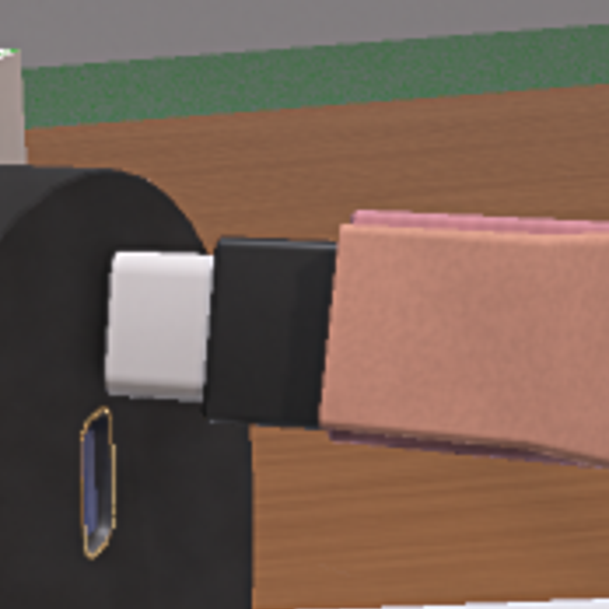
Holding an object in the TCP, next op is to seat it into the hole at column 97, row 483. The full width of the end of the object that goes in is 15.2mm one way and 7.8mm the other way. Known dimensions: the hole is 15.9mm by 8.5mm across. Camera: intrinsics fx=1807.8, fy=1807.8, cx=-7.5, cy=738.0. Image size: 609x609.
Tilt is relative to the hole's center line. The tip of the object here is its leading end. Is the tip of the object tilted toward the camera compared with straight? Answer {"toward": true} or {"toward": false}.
{"toward": true}
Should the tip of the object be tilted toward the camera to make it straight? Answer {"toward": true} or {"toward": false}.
{"toward": false}
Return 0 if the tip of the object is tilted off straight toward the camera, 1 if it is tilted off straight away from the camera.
0
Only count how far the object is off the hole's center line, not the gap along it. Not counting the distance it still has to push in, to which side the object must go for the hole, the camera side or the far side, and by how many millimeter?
To the far side, 6 mm.
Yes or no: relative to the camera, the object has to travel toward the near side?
No
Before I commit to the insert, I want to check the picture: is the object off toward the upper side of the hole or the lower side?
It's off toward the upper side in the picture.
